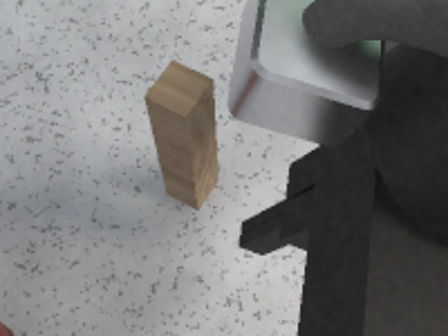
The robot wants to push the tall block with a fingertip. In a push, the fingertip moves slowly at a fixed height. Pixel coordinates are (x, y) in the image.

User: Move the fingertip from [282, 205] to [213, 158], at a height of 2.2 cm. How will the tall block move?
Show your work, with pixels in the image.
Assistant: In the image, it goes mostly left.
The center of mass is at [186, 144]. Projected to the push's height, it's at [190, 168].
The push's line passes above the center of mass.
Pushing left, above the center of mass, turns it counterclockwise.
Answer: It slides, and turns counterclockwise by about 25° (seen from above).
